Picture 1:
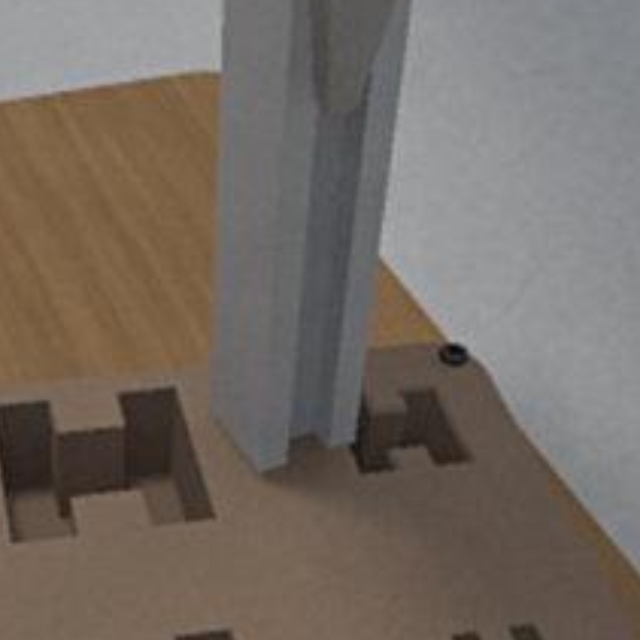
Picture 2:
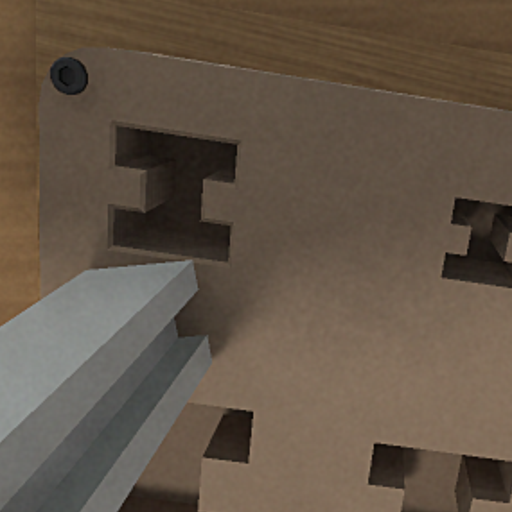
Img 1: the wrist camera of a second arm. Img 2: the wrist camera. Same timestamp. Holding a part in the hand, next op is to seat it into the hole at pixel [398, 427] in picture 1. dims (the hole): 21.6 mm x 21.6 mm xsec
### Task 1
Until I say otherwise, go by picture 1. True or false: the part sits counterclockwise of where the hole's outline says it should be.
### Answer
True.

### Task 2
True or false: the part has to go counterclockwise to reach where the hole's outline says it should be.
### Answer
False.

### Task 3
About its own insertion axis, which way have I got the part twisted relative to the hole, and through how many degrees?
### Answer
Counterclockwise, through 14 degrees.

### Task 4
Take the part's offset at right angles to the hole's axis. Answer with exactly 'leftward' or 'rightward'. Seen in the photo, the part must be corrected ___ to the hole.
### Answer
rightward

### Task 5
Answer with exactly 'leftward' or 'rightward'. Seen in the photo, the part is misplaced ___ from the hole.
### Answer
leftward

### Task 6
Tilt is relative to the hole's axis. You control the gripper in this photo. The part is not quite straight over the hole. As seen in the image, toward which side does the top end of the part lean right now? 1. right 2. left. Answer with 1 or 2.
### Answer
2

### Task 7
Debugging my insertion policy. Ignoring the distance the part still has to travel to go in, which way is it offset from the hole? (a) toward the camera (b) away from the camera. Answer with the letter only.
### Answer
a

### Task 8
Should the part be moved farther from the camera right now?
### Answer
Yes

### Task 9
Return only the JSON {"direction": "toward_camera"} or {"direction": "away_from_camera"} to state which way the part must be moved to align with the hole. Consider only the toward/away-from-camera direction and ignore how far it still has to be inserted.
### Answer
{"direction": "away_from_camera"}

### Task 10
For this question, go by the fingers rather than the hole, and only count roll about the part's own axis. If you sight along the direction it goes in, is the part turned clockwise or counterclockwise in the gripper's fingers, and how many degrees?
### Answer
Counterclockwise, 6 degrees

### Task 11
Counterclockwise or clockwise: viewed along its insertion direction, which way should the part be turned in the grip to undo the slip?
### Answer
It should be turned clockwise in the grip.
